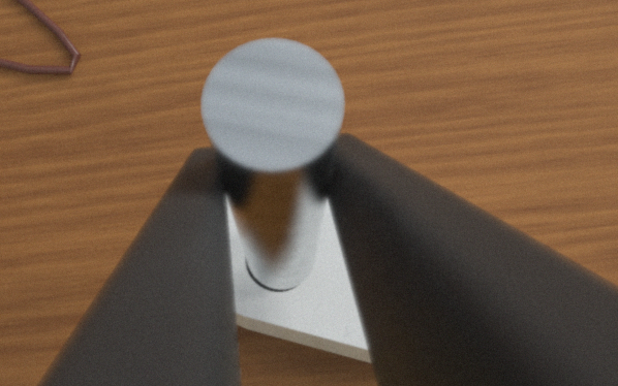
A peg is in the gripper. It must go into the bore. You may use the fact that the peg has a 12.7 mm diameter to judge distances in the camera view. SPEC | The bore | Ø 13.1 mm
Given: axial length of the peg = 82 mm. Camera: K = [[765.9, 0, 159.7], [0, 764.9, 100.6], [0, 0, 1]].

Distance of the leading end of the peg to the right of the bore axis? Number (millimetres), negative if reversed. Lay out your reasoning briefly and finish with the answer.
Lower end at [280, 255], bore at [277, 258]
Gap along the axis ≈ 10.5 mm
Pushed straight in, it lands at [279, 263]
Its miss has a component of 1.4 px to the right
Scale that way ≈ 5.03 px/mm
Offset = 1.4 / 5.03 = 0.3 mm
=> 0.3
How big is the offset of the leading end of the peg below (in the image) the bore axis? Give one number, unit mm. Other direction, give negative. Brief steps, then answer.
Lower end at [280, 255], bore at [277, 258]
Gap along the axis ≈ 10.5 mm
Pushed straight in, it lands at [279, 263]
Its miss has a component of 4.5 px toward the bottom of the picture
Scale that way ≈ 5.03 px/mm
Offset = 4.5 / 5.03 = 0.9 mm
=> 0.9
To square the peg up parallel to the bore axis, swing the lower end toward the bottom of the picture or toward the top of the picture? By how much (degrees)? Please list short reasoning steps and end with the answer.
Lower end at [280, 255]
50 mm back along its center line: [276, 189]
If it were straight, that would be at [289, 193]
The difference has a component of 4.4 px toward the top of the picture
At about 7.68 px/mm, that's 4.4 / 7.68 = 0.6 mm
Its tail end leans asin(0.6 / 50) = 1° that way, so its lower end points toward the bottom of the picture
=> Up, 1 degree
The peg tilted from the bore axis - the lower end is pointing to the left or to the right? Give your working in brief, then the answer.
Lower end at [280, 255]
50 mm back along its center line: [276, 189]
If it were straight, that would be at [289, 193]
The difference has a component of 12.8 px to the left
At about 7.93 px/mm, that's 12.8 / 7.93 = 1.6 mm
Its tail end leans asin(1.6 / 50) = 2° that way, so its lower end points to the right
=> Right
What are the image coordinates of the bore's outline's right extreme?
[310, 258]
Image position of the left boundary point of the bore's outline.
[244, 259]
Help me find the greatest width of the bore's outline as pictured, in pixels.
67 px
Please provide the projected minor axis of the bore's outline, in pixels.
64 px
